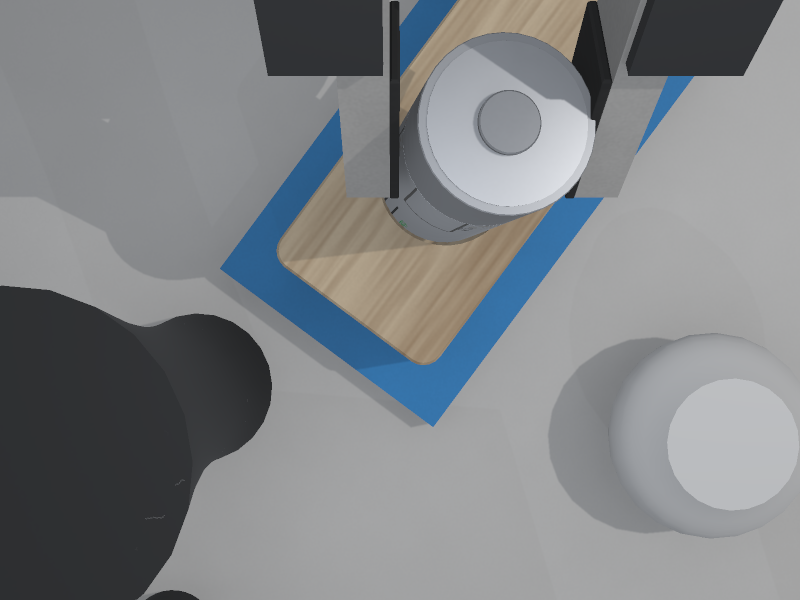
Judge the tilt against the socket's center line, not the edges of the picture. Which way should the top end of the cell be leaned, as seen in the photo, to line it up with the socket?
Left

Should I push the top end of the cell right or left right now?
Left

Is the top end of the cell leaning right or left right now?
Right

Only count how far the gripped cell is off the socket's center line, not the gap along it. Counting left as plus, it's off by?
0.7 mm

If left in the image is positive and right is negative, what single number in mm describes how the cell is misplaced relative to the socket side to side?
+0.7 mm
